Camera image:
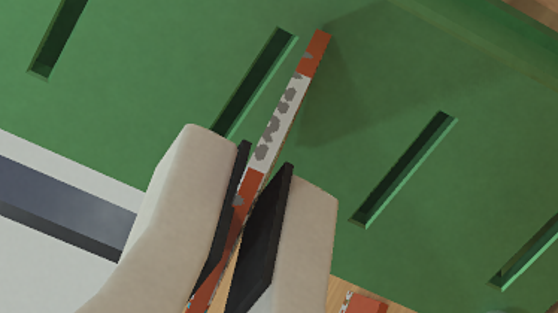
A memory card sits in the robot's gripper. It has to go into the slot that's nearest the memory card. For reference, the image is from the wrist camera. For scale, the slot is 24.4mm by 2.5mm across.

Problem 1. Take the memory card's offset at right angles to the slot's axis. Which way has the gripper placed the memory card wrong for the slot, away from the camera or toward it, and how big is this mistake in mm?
Toward the camera, 1.9 mm.
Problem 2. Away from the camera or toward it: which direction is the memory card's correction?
Away from the camera.
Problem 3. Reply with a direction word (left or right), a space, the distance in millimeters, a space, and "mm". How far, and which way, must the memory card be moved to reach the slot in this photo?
left 6.5 mm
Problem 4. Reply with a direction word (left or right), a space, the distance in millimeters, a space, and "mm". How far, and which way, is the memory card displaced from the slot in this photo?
right 6.5 mm
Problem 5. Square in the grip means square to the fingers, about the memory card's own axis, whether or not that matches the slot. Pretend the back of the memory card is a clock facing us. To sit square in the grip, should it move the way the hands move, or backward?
It should move the way the hands move, 11°.
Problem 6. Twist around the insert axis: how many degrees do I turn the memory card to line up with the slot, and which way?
9°, clockwise
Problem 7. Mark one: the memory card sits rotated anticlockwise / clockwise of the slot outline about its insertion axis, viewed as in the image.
anticlockwise
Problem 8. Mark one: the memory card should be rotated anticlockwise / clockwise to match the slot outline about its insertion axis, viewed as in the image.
clockwise
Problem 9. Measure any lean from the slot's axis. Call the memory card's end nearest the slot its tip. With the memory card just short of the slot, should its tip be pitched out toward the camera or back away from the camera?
Out toward the camera
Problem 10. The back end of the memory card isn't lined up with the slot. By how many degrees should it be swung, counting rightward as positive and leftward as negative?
+7°
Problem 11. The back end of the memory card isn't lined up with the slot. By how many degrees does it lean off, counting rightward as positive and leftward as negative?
-7°
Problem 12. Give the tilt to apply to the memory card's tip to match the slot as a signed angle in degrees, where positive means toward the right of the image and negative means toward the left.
-7°
